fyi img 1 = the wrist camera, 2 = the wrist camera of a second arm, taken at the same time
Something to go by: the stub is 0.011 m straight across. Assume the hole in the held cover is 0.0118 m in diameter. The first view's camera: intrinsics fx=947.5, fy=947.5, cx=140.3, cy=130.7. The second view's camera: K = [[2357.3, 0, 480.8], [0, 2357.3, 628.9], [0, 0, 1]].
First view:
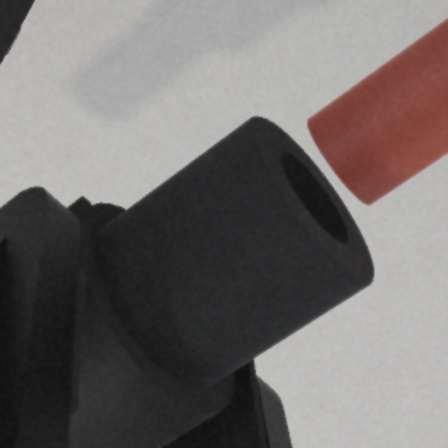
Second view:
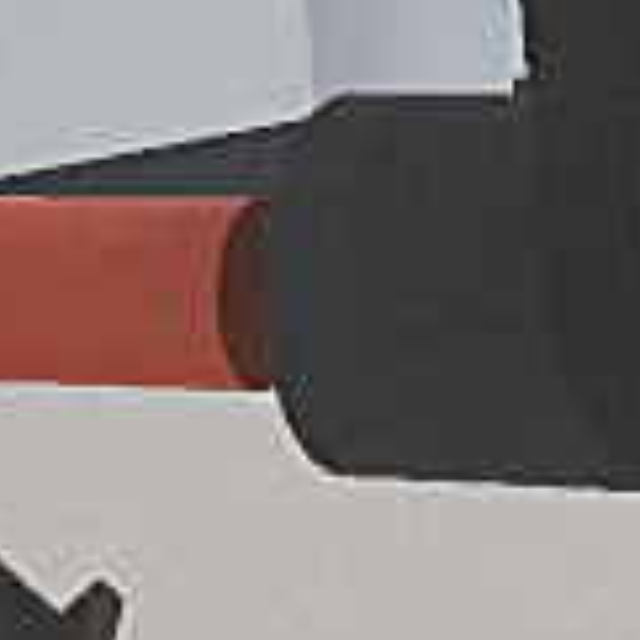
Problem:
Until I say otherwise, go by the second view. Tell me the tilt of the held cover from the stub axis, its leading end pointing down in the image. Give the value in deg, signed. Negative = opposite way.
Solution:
0
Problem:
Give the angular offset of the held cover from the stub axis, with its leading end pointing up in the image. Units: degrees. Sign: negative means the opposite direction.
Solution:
0
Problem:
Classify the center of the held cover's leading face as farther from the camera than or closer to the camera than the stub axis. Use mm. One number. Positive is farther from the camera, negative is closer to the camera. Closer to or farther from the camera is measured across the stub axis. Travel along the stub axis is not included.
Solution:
2
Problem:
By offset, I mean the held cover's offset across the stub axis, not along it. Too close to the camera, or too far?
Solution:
Too far.
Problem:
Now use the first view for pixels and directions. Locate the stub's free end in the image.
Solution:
[339, 161]
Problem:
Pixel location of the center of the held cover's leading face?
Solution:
[314, 196]
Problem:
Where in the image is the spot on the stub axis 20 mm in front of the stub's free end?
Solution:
[192, 263]
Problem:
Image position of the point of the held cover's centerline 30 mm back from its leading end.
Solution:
[106, 339]
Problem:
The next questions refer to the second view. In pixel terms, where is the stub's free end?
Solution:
[262, 296]
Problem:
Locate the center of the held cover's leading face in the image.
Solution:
[346, 287]
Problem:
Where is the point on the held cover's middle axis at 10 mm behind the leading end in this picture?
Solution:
[510, 290]
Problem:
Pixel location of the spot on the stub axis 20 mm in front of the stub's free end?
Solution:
[594, 303]
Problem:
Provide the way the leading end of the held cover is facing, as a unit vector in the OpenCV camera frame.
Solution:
[-0.93, -0.07, 0.37]
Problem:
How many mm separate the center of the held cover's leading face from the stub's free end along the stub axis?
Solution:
5 mm
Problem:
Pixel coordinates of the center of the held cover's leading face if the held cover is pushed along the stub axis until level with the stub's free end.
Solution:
[275, 285]
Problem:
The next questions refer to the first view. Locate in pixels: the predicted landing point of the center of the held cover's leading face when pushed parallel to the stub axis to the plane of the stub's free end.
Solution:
[349, 172]
